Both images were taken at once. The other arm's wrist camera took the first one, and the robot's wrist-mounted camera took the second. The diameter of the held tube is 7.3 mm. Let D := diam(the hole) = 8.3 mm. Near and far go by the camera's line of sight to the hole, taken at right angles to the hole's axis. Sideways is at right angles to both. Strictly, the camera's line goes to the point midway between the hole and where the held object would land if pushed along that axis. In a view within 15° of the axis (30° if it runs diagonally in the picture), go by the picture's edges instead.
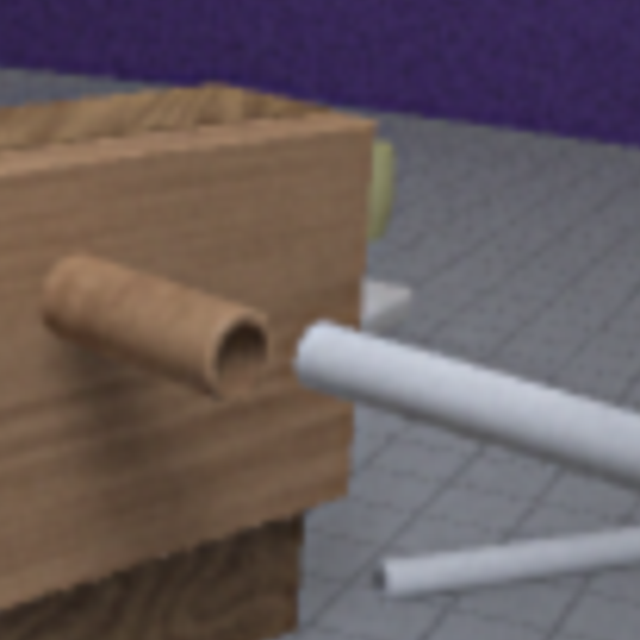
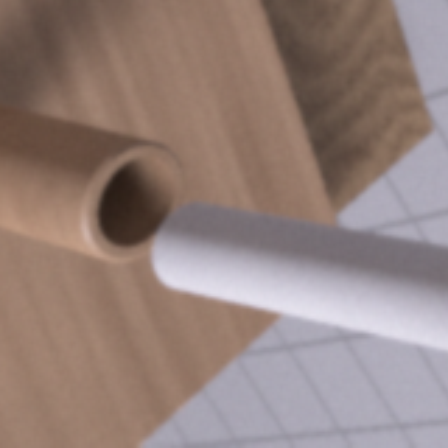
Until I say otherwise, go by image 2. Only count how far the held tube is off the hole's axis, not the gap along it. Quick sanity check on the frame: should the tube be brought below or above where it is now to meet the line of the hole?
Above
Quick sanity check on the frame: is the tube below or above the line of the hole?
Below
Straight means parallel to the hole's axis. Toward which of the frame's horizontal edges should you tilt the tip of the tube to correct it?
Toward the top edge
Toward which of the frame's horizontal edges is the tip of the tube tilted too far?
Toward the bottom edge
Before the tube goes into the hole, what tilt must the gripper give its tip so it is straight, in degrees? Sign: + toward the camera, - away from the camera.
+4°
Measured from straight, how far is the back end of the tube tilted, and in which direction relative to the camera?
4°, toward the camera
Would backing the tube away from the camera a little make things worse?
No
